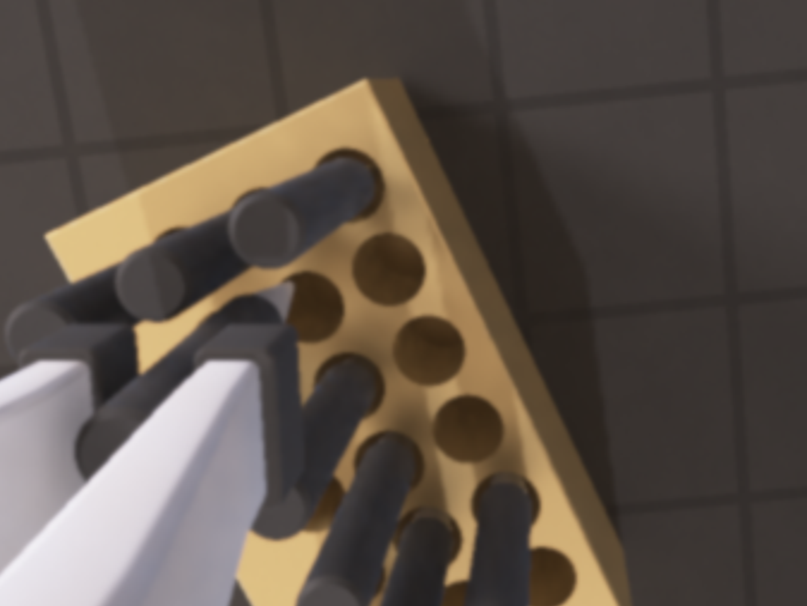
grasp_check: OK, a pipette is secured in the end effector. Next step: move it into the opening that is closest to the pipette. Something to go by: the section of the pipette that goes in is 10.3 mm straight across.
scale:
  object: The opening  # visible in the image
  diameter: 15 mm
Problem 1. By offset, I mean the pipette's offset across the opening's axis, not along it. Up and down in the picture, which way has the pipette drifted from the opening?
Up
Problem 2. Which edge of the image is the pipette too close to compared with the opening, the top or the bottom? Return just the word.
top
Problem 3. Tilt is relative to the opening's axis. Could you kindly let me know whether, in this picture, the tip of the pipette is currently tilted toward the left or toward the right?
The tip is tilted toward the left.
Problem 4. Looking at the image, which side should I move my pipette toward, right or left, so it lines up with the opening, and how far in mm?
Right, 2.3 mm
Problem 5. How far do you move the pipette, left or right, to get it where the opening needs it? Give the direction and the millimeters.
2.3 mm right
